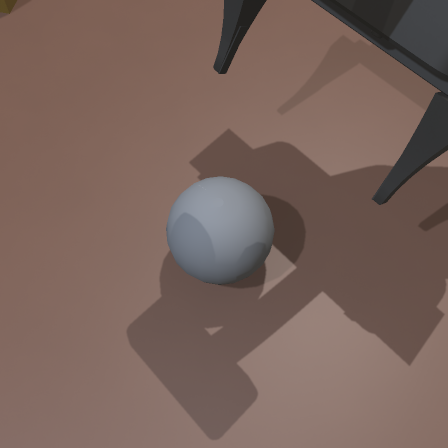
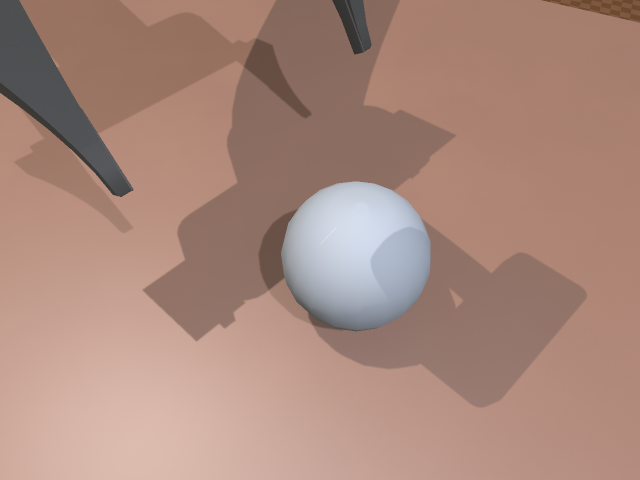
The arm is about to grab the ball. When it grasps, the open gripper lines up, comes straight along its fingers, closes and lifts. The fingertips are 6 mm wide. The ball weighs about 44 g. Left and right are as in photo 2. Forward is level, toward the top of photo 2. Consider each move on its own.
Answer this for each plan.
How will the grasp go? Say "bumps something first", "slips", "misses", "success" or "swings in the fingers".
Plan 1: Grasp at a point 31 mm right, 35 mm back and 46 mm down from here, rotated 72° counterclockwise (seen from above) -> success
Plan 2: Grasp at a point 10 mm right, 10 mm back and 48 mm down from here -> misses
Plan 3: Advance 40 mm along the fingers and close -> slips
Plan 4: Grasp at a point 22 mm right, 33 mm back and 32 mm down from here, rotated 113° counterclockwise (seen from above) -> success
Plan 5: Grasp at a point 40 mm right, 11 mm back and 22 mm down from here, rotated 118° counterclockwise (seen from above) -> slips
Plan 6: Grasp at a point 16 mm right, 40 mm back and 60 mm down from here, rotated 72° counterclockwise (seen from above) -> bumps something first
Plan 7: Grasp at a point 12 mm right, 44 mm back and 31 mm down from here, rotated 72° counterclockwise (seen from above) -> slips
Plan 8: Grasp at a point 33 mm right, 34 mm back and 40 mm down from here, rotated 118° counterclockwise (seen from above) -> success
